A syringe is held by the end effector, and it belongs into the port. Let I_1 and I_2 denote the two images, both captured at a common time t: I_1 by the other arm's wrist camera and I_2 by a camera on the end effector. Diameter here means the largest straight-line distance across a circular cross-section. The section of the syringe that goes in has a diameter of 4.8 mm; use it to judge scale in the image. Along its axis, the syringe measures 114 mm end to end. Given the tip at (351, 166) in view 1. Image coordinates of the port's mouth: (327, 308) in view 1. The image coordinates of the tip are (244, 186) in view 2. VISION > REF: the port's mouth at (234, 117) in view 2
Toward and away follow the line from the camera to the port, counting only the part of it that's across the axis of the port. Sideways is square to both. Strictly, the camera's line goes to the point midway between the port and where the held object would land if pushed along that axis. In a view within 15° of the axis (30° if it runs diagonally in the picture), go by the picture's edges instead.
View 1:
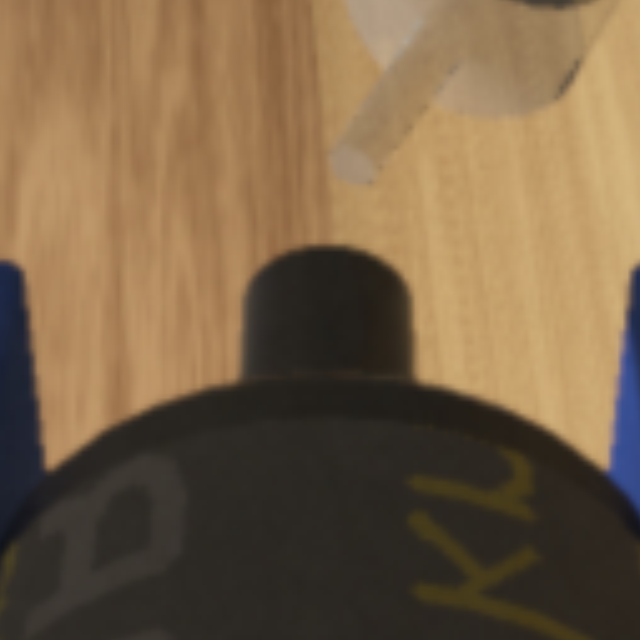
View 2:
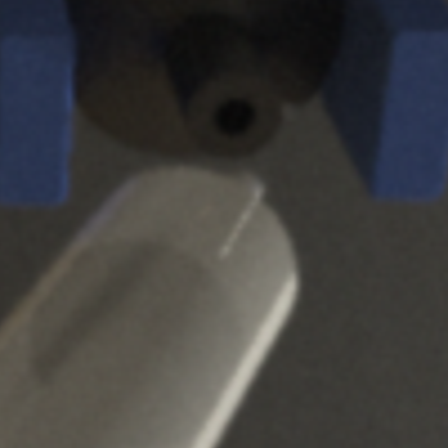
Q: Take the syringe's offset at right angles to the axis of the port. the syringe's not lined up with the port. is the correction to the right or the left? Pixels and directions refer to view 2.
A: to the right

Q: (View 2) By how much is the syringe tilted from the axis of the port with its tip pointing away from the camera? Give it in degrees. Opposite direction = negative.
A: 14.8

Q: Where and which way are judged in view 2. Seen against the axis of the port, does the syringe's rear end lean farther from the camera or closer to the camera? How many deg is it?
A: Closer, 14.8°

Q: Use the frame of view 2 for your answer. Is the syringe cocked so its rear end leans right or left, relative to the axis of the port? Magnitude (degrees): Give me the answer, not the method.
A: Left, 22.5°

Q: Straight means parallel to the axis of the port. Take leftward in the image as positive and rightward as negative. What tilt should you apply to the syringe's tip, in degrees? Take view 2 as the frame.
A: 22.5°
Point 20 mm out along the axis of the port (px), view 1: (327, 128)
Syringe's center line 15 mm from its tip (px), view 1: (432, 53)
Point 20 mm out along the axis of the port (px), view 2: (268, 197)
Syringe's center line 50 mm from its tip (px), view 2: (97, 399)
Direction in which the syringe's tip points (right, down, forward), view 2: [0.44, -0.38, 0.81]
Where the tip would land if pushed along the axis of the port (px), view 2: (219, 122)
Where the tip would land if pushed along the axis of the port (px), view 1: (354, 315)

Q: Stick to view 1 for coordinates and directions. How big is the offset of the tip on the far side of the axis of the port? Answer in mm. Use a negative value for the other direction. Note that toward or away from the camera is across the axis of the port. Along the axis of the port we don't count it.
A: 0.7
